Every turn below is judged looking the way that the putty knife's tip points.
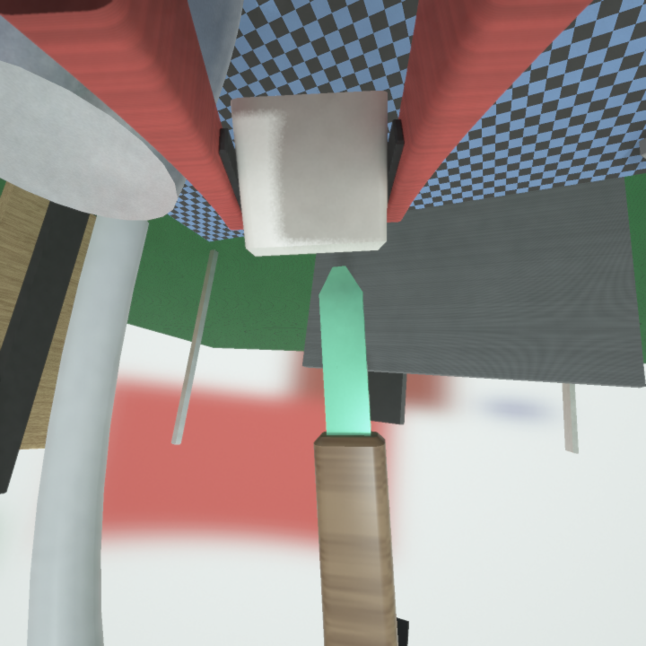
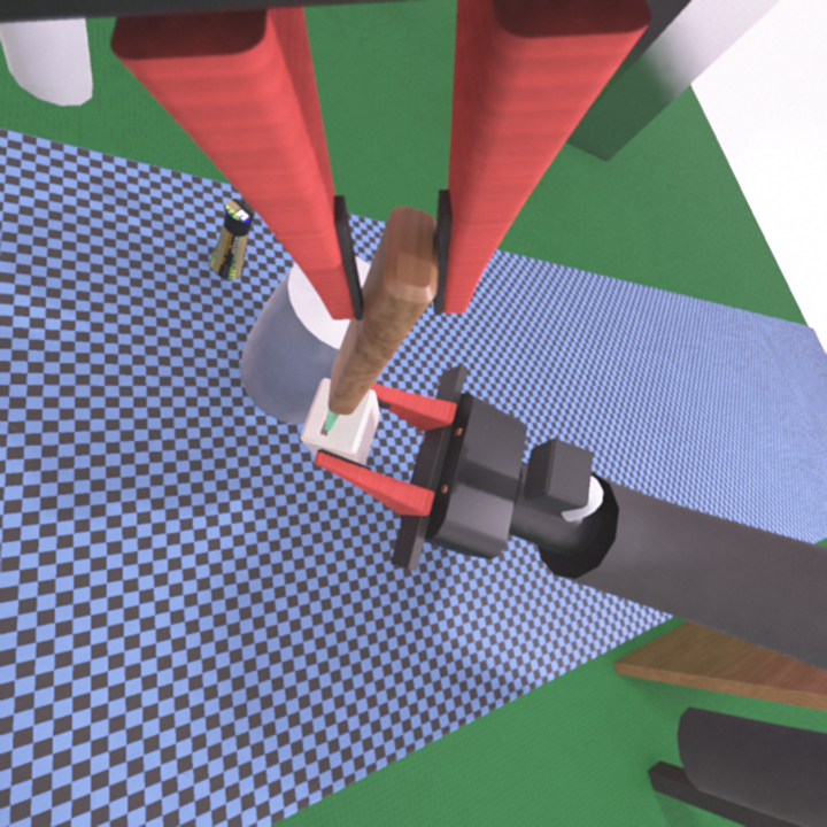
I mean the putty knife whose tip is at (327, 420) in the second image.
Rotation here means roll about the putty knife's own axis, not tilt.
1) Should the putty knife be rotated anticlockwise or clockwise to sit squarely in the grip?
Anticlockwise
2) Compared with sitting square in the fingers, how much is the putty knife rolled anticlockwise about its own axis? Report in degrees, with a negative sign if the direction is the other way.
-7
